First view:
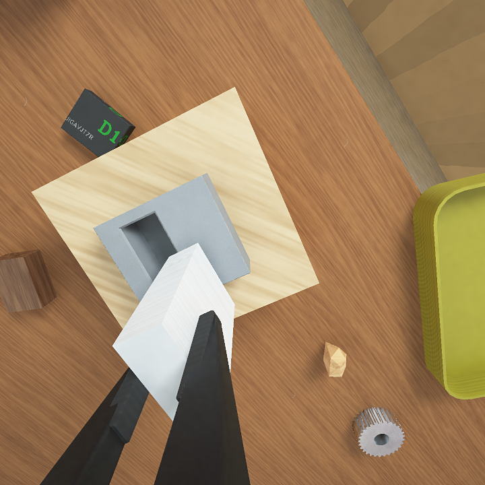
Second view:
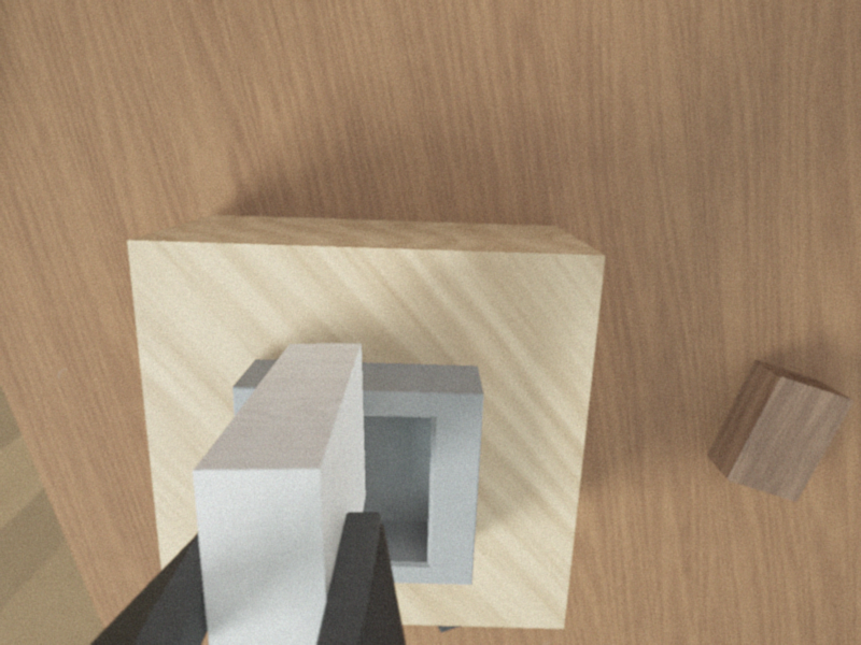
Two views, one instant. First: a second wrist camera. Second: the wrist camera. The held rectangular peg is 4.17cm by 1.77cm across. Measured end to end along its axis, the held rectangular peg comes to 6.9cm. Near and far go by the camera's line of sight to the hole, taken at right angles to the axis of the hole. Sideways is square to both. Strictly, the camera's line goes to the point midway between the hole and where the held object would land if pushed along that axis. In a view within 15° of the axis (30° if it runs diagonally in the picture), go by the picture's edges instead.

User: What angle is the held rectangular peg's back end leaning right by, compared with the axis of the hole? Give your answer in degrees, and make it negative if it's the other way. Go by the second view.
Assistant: 1
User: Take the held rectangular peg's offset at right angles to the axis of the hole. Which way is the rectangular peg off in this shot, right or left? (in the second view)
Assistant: It's off to the left.
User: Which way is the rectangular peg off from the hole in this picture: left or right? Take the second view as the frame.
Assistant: left
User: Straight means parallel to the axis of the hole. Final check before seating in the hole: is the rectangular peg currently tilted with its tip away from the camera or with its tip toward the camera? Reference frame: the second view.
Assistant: It is tilted with its tip 3° away from the camera.
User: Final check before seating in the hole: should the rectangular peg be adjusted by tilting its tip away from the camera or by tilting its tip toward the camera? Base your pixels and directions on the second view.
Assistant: It should be adjusted by tilting its tip 3° toward the camera.
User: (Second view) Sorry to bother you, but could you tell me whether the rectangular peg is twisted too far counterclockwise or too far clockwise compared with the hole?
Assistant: Counterclockwise
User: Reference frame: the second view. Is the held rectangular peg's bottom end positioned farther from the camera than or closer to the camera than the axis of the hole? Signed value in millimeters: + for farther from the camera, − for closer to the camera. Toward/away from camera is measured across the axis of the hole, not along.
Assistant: -18.4
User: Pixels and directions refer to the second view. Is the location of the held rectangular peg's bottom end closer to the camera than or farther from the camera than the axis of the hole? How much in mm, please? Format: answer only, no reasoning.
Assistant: Closer, 18.4 mm
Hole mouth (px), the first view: (158, 257)
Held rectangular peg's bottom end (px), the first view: (202, 281)
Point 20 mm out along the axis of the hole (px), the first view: (145, 271)
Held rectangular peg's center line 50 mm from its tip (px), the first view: (184, 343)
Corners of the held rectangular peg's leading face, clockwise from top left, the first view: (169, 256), (197, 242), (234, 304), (207, 316)
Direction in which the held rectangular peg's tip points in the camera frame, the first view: [0.00, -0.33, 0.94]
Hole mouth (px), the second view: (392, 493)
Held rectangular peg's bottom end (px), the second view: (328, 421)
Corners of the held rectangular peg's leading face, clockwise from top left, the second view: (289, 343), (361, 343), (365, 494), (298, 495)
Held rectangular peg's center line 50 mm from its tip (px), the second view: (290, 529)
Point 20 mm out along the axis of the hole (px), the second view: (387, 538)
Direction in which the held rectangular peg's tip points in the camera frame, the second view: [-0.03, -0.22, 0.97]
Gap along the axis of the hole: 2.6 mm
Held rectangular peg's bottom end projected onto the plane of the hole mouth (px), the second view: (330, 417)
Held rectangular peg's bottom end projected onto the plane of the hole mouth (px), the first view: (203, 279)
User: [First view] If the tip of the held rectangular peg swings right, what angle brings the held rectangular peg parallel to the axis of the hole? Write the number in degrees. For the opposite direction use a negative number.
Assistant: 2
